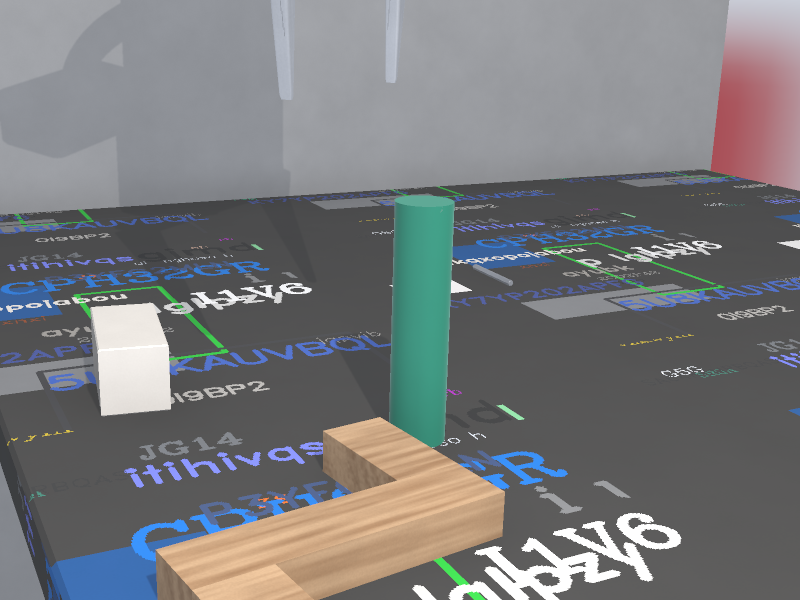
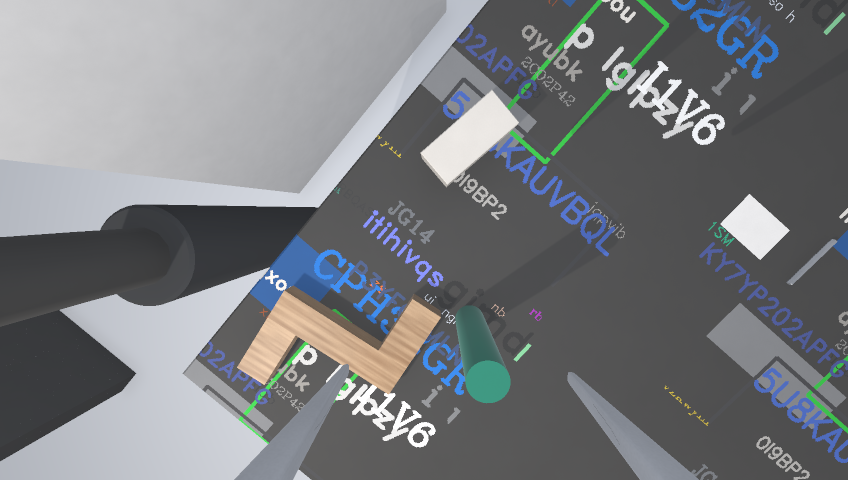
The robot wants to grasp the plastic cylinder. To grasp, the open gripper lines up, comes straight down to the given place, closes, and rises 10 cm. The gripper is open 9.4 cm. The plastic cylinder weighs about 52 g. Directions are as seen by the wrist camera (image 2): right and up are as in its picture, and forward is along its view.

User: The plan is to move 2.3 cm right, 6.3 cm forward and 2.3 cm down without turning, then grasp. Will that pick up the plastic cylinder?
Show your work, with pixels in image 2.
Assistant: Open fingertips: (408, 366) and (560, 372)
Their height above the table: 9.5 cm
Way in: clear.
The fingers overlap it by 1.5 cm from their tips.
Width at the pads: 2.5 cm
Once gripped, the pads press on it head-on.
Weight: about 52 g
Center of mass: (476, 343), 0.1 cm horizontally from the middle of where it's gripped
The pads can hold that.
Answer: Yes.
